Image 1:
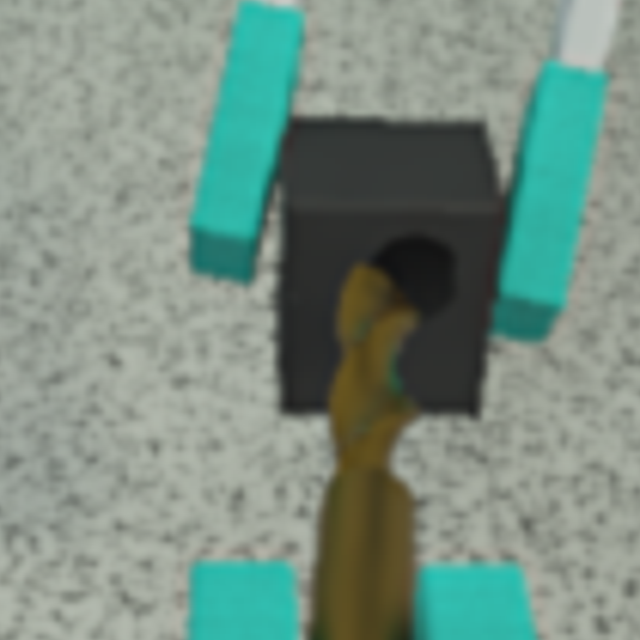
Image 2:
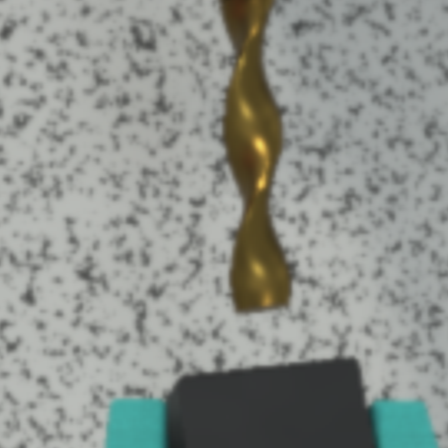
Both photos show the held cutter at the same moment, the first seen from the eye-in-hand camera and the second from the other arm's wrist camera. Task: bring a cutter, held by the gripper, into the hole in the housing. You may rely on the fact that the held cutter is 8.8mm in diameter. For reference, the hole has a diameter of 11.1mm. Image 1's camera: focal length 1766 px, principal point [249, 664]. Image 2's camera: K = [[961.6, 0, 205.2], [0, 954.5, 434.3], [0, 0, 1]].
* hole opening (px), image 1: [412, 279]
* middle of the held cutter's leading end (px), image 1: [380, 296]
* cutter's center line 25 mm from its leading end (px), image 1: [374, 399]
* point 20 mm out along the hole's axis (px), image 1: [426, 368]
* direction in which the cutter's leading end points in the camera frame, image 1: [0.08, -0.58, 0.81]
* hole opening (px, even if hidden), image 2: [237, 380]
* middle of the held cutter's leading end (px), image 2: [261, 309]
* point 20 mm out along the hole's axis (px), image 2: [217, 247]
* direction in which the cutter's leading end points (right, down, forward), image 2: [0.04, 1.00, -0.08]
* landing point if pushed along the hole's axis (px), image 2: [271, 373]
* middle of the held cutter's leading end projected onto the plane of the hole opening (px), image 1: [376, 256]
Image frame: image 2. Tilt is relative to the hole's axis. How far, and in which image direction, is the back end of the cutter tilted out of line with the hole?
5.9° to the right
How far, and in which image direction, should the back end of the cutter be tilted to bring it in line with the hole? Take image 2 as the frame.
5.9° to the left
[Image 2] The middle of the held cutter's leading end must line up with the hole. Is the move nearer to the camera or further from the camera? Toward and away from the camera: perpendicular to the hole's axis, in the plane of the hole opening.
further
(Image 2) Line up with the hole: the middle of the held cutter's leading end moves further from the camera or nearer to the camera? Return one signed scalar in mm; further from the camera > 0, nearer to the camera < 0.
2
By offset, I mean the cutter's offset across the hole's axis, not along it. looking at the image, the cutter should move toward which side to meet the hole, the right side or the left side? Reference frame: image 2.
the left side
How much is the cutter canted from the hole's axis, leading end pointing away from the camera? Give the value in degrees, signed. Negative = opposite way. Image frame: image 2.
3.3
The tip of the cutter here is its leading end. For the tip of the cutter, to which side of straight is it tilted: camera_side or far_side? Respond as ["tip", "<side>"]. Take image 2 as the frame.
["tip", "far_side"]
